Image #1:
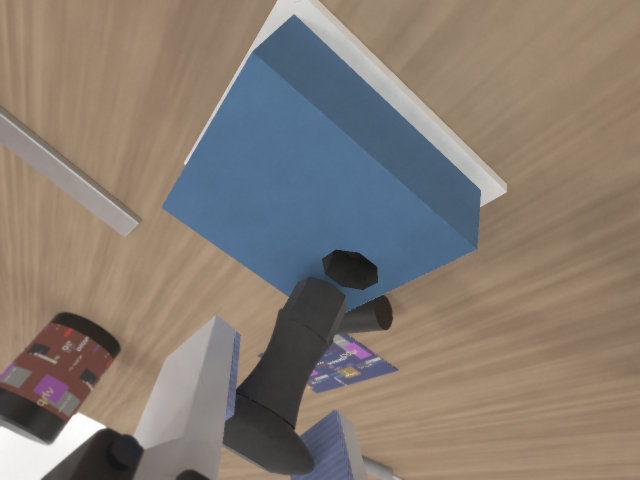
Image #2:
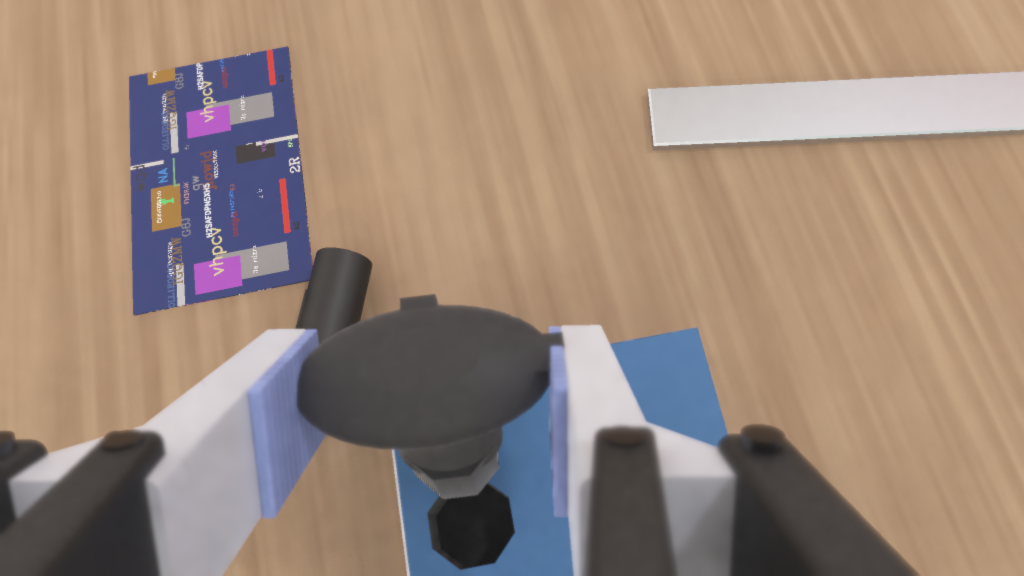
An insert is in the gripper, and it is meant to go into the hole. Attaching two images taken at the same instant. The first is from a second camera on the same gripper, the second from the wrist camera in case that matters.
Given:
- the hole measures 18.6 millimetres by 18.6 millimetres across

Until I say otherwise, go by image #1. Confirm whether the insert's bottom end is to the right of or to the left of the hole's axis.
Left
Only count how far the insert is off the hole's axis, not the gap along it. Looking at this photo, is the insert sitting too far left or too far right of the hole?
It's sitting too far left.
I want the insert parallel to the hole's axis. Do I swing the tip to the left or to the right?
Left
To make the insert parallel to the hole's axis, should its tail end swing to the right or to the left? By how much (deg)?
Right, 5 degrees
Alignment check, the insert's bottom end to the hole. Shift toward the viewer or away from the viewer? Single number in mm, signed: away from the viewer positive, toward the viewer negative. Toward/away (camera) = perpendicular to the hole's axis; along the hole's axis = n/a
-12.8
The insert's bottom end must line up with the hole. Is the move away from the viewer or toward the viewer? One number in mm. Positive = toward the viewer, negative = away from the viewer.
+12.8
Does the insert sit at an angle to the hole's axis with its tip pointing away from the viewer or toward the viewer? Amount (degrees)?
Toward, 7 degrees
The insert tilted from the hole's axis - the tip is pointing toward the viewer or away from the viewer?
Toward
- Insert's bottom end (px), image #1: (323, 293)
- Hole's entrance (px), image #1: (349, 270)
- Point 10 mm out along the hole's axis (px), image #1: (341, 294)
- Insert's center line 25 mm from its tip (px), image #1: (291, 356)
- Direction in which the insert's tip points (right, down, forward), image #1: [0.41, -0.73, 0.55]
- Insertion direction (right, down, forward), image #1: [0.31, -0.69, 0.66]
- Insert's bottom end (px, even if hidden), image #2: (457, 457)
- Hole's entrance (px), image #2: (470, 522)
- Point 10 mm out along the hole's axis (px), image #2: (466, 520)
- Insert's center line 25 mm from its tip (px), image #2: (443, 421)
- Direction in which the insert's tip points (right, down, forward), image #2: [0.05, 0.48, 0.87]
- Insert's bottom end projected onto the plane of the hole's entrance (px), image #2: (459, 459)
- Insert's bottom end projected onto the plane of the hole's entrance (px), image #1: (326, 285)
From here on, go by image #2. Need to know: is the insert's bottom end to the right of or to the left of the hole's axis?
Left
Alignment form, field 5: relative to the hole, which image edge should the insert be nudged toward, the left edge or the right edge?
Right edge
